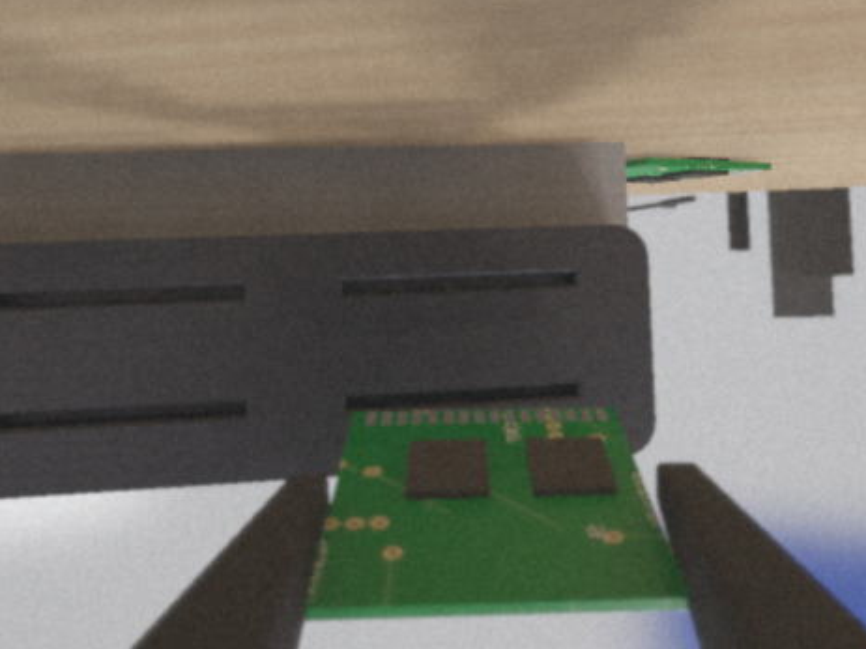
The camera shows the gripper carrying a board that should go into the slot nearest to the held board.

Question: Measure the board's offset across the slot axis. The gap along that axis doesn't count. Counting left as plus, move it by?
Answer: 2 mm

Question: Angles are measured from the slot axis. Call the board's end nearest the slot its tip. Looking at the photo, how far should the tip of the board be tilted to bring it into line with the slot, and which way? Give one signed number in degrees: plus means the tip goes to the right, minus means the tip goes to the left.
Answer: -4°

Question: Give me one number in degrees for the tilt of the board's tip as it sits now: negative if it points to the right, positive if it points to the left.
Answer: -4°

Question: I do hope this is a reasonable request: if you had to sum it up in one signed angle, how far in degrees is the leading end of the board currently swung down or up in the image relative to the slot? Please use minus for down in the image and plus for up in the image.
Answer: +16°
